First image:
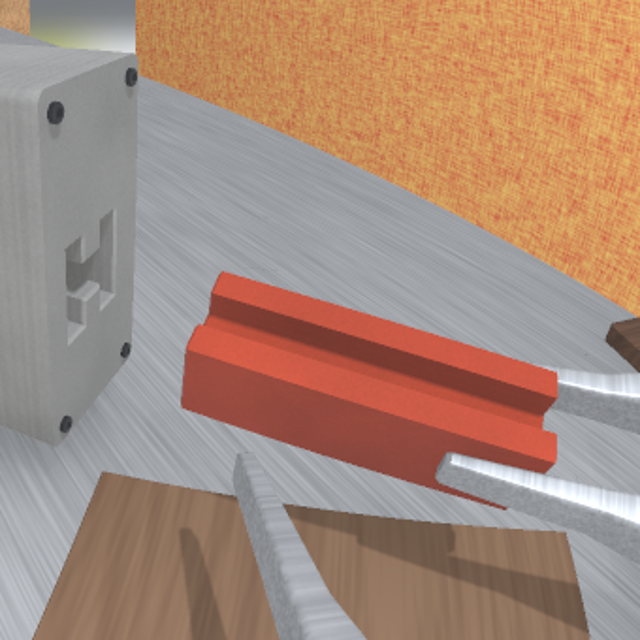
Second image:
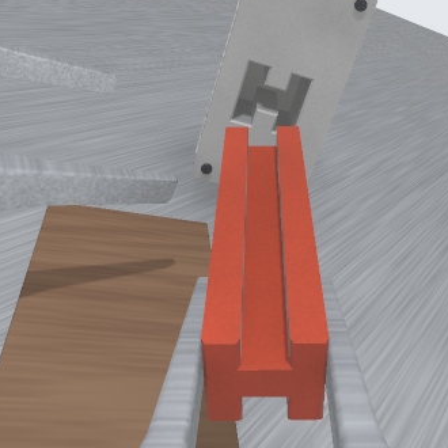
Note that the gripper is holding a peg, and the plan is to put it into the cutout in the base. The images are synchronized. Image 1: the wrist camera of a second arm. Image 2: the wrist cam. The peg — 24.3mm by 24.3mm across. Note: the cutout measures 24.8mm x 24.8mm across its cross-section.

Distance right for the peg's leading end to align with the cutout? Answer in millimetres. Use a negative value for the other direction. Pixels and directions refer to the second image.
+3
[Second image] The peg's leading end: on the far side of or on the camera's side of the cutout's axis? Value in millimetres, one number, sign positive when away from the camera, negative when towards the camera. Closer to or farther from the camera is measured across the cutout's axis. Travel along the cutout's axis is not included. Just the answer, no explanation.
+10
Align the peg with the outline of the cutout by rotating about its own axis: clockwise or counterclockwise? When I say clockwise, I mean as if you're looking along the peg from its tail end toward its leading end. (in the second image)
Clockwise
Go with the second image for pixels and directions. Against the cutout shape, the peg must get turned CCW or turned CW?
CW
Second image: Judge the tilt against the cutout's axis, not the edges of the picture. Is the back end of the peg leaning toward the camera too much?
No
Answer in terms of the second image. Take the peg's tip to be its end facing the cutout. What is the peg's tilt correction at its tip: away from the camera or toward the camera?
The tip needs 5° away from the camera.
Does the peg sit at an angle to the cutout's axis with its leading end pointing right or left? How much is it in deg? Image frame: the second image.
0 degrees
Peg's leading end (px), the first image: (199, 340)
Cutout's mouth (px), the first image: (93, 274)
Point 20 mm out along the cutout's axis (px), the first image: (169, 293)
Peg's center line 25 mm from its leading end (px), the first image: (300, 371)
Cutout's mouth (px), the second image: (271, 100)
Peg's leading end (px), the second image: (262, 156)
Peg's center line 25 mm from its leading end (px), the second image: (262, 200)
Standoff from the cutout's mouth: 29 mm
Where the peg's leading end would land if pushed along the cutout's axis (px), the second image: (262, 124)
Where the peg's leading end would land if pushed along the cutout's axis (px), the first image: (92, 310)
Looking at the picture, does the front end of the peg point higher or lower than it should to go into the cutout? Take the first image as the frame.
higher
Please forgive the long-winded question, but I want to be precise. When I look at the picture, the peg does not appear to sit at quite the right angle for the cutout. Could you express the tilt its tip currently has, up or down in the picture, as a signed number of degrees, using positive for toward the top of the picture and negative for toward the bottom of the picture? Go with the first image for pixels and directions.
+3°
